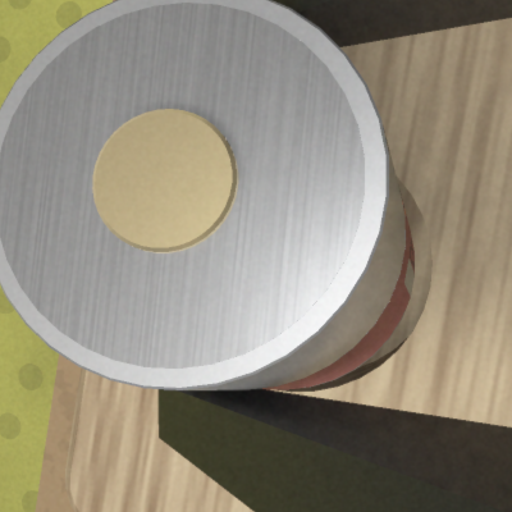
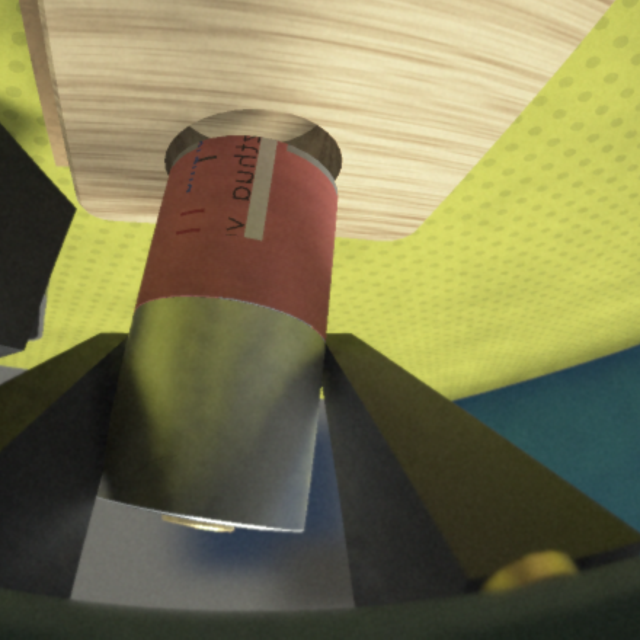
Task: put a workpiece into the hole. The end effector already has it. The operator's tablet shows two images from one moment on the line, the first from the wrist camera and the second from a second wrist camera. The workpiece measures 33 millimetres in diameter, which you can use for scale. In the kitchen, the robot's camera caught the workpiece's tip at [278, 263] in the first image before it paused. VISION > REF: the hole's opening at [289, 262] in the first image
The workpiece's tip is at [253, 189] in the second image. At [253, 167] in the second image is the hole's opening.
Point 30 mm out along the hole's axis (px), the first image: [241, 273]
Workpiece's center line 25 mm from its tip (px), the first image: [244, 239]
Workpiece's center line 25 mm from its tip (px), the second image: [233, 307]
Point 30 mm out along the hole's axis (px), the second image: [254, 310]
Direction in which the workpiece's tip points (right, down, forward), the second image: [0.14, -0.91, 0.40]
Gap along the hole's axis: 4.9 mm
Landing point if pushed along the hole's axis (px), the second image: [253, 168]
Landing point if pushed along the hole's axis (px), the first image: [285, 262]
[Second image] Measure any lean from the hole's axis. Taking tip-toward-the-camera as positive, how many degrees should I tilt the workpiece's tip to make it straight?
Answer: 2.2 degrees
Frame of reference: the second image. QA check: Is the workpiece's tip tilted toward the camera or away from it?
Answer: The tip is tilted 2.2° away from the camera.
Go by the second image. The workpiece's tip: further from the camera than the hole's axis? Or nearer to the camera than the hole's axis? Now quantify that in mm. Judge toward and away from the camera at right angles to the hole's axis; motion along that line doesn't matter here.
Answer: 0.6 mm further
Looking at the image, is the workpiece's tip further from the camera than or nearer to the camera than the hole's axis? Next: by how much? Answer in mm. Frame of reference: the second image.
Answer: 0.6 mm further
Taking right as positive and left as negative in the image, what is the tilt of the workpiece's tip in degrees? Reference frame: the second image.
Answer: 8.4°
